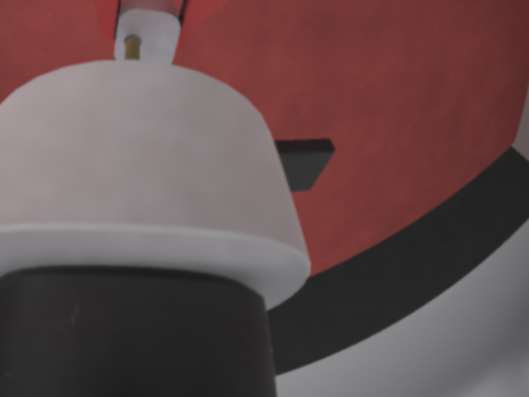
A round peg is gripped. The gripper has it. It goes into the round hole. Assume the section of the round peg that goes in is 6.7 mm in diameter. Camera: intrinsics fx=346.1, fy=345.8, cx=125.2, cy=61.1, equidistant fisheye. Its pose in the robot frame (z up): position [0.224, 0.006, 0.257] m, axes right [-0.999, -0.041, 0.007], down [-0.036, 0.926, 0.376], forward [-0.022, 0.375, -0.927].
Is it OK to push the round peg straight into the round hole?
Yes. It's lined up and straight, so guide it straight in.
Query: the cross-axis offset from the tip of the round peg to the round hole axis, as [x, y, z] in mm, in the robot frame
[0.0, 0.0, 0.0]
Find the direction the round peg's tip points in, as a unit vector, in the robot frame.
[-0.03, -0.22, -0.97]
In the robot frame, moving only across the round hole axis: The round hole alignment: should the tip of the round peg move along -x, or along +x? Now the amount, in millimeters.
0.0 mm
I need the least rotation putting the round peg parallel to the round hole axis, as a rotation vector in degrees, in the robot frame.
[0, 0, 0]
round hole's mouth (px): (132, 41)
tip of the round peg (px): (132, 44)
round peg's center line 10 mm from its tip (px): (132, 56)
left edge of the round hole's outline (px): (124, 41)
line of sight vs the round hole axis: 31.7°
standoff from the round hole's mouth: 1.9 mm
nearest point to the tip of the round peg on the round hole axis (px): (132, 44)
